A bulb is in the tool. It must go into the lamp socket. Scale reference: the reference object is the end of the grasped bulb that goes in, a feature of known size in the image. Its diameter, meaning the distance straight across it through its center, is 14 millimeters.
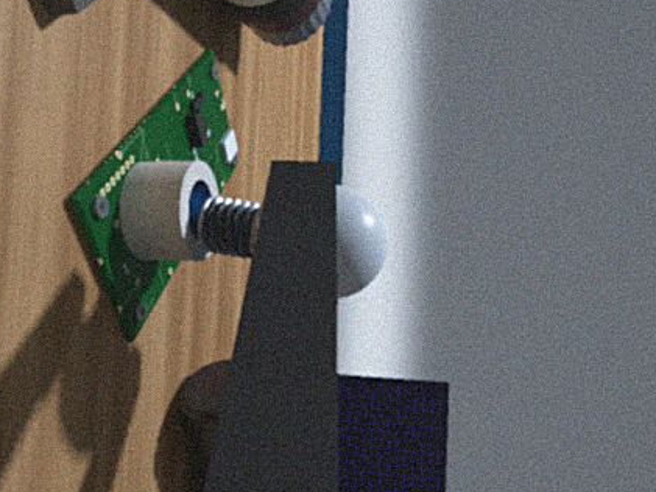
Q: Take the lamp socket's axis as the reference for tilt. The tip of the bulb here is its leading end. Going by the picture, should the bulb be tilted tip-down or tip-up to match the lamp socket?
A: tip-down

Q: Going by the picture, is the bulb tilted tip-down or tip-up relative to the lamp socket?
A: tip-up

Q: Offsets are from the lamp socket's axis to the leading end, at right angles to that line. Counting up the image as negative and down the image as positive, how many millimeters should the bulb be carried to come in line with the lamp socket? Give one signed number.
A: -3.0 mm

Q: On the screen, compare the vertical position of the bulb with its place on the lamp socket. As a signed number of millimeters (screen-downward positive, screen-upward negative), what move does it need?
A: -3.0 mm
